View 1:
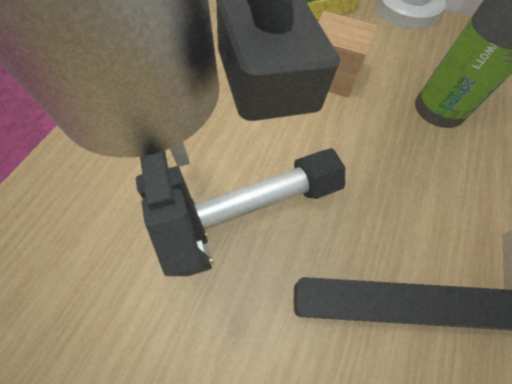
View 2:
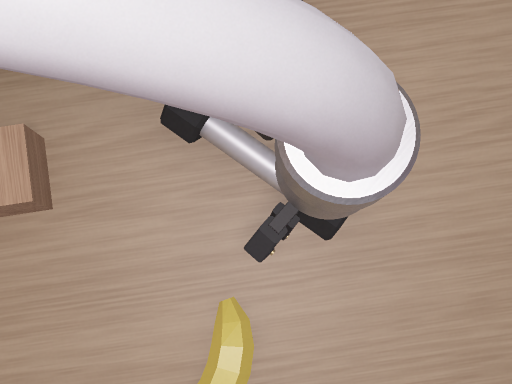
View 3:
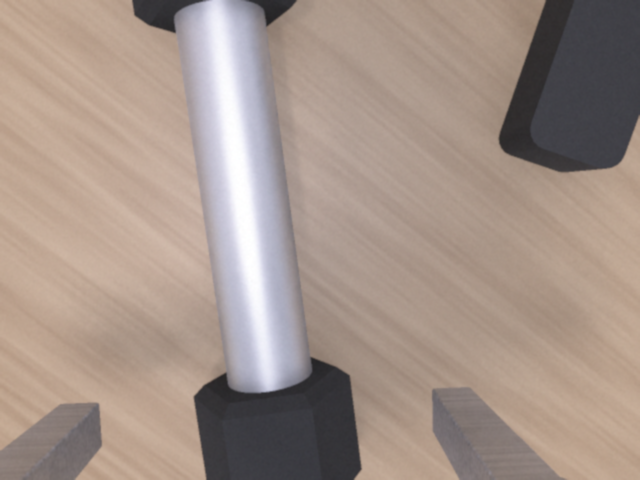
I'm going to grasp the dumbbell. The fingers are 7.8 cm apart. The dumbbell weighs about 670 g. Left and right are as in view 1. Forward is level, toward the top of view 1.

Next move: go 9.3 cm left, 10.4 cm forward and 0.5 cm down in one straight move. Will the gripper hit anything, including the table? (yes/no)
no
